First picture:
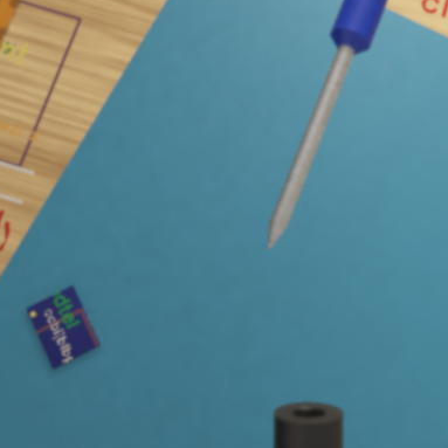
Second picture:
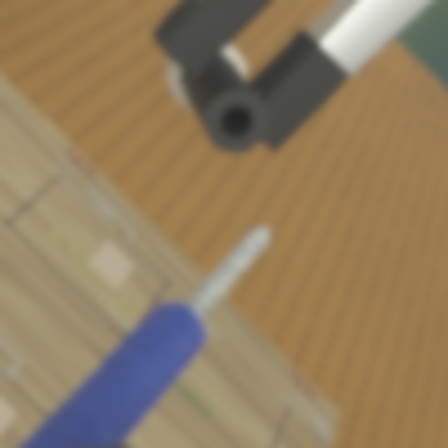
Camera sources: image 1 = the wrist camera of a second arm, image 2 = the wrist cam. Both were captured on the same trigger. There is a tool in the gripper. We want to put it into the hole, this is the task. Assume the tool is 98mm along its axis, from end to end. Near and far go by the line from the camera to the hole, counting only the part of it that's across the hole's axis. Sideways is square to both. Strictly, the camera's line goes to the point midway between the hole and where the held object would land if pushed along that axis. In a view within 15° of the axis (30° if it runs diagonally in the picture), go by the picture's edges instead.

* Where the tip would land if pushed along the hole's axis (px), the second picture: (237, 175)
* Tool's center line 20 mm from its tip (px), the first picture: (313, 134)
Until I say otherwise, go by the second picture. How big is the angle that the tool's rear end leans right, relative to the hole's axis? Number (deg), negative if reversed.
-22
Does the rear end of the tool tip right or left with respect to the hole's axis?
Left
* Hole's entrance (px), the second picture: (236, 121)
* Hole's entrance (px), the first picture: (308, 412)
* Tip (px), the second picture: (266, 228)
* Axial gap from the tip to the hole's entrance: 23 mm
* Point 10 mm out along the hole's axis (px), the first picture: (308, 343)
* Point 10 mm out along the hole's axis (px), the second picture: (248, 141)
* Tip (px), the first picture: (268, 249)
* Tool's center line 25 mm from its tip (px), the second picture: (211, 290)
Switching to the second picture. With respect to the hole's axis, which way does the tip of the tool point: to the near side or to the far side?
Far side
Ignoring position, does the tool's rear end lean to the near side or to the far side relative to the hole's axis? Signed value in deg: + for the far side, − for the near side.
-15
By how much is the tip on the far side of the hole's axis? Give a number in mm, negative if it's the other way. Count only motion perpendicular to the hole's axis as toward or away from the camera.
+8
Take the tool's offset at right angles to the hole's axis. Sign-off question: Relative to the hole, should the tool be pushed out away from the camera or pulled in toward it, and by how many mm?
In toward the camera, 8 mm
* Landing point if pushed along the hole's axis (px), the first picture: (267, 399)
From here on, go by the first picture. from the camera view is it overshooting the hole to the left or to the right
to the left
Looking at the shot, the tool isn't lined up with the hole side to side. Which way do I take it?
Right
